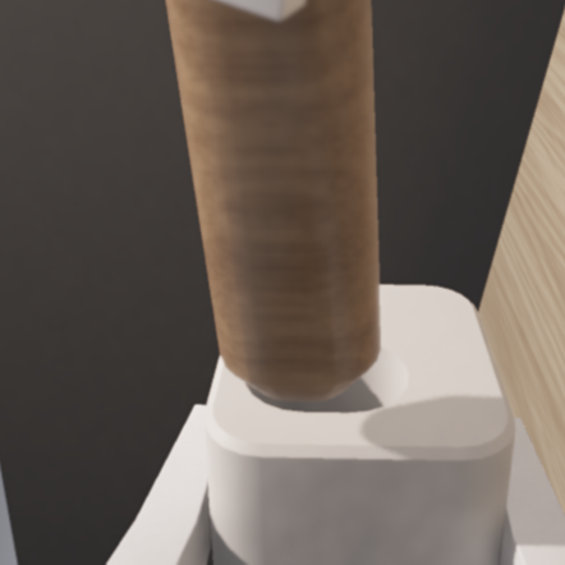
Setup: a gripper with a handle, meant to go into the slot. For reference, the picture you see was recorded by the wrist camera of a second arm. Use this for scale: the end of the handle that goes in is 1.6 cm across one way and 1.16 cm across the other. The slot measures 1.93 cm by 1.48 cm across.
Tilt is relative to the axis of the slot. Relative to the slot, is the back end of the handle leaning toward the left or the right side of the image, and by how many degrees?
Toward the left side, 4 degrees
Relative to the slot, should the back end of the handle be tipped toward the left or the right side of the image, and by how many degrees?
Toward the right side, 4 degrees
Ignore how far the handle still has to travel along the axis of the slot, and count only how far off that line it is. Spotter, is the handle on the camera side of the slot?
Yes
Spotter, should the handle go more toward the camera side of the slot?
No
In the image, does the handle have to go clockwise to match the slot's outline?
No.
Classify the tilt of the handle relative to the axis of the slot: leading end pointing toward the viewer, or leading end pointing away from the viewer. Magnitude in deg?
6° away
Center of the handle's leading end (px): (303, 377)
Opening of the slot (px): (326, 373)
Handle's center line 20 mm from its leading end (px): (287, 204)
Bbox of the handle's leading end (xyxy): [257, 354, 350, 401]
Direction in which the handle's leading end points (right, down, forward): [0.06, 0.89, 0.46]
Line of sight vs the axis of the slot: 56°
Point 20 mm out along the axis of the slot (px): (327, 215)
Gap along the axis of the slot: 6.2 mm
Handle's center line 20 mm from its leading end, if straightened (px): (302, 194)
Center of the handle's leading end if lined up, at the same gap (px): (326, 327)
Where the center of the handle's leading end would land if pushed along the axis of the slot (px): (303, 426)
